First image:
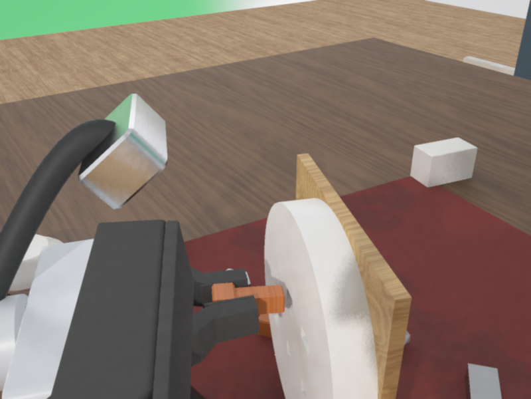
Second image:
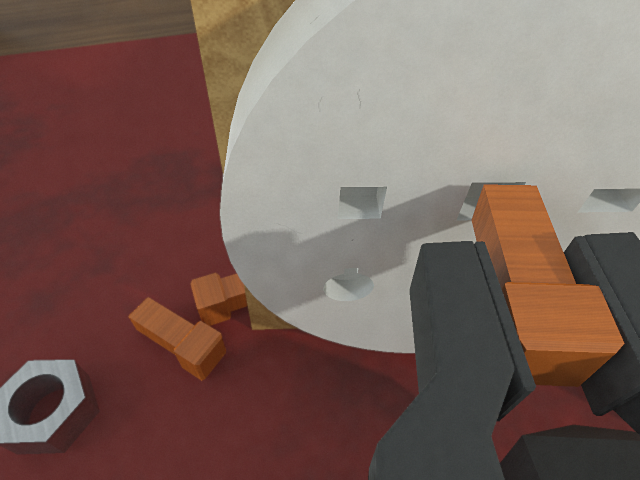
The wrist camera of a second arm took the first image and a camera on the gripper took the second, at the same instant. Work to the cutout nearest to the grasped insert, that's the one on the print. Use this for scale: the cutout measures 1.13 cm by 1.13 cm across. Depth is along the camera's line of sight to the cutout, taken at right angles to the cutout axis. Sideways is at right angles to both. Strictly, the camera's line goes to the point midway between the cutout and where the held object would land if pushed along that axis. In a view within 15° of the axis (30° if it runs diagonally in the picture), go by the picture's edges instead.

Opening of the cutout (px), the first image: (289, 302)
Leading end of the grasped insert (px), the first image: (283, 298)
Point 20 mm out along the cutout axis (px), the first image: (250, 308)
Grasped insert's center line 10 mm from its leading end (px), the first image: (263, 299)
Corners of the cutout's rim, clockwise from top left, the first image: (286, 287), (292, 301), (292, 318), (286, 304)
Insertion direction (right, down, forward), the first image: [0.98, -0.11, 0.19]
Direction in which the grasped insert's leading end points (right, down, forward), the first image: [0.99, -0.06, 0.10]
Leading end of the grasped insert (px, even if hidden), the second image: (501, 200)
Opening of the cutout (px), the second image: (489, 202)
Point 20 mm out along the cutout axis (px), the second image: (522, 280)
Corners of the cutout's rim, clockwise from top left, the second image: (471, 182), (526, 182), (505, 219), (456, 220)
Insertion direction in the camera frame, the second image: [-0.05, -0.77, 0.64]
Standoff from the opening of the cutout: 3 mm
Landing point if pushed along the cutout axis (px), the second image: (496, 189)
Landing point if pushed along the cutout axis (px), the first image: (289, 297)
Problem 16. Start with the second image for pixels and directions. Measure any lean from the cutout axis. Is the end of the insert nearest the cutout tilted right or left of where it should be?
right
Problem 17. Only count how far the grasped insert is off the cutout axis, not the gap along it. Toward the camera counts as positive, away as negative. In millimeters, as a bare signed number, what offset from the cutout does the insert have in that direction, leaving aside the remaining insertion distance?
3
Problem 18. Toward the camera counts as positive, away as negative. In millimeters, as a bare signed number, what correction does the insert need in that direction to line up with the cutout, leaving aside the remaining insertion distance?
-3
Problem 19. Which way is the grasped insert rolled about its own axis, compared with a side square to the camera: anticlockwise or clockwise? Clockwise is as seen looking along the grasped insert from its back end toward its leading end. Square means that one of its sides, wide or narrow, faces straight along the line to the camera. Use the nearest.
Clockwise
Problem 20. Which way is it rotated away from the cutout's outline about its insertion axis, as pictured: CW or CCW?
CCW
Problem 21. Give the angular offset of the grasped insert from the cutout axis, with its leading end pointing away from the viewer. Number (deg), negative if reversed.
3.6
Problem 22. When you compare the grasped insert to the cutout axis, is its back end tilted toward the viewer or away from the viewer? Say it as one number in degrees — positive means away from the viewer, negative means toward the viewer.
-3.6
